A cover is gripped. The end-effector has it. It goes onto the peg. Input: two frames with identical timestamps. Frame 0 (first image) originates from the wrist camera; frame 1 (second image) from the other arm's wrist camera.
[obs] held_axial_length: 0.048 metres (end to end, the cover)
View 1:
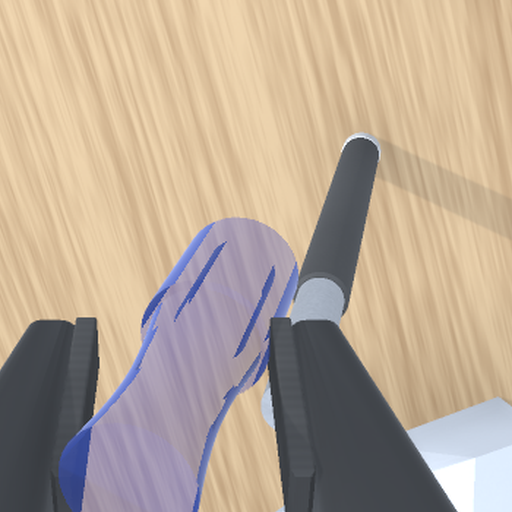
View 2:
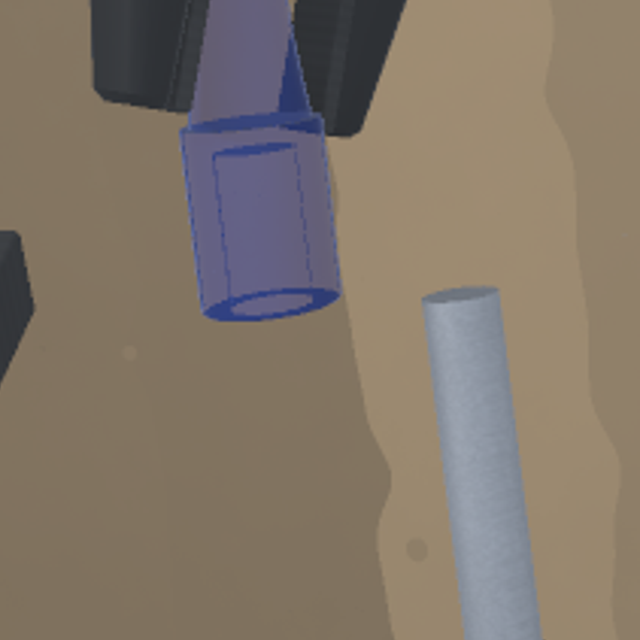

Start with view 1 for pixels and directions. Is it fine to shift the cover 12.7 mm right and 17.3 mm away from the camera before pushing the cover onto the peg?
Not yet. Swing the cover's rear end 3 deg towards the camera, pivoting on its leading end. Then make that move, and push it straight on.

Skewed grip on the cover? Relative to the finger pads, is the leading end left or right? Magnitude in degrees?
right, 15 deg
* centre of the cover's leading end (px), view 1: (241,270)
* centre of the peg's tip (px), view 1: (290,408)
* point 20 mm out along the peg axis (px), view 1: (267,490)
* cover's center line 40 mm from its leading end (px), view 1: (154,436)
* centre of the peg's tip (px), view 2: (460,294)
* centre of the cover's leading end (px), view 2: (272,304)
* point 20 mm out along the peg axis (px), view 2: (436,108)
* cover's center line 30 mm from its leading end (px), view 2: (240,32)
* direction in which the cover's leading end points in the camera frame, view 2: [0.10, 0.99, 0.11]
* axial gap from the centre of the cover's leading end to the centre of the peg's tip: 0.6 mm
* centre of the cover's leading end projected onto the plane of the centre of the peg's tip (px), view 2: (273,309)
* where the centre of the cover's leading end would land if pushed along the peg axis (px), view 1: (242,268)

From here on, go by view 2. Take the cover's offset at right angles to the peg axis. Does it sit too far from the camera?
Yes.

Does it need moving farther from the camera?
No.

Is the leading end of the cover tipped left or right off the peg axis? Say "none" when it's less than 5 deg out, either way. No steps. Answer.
none
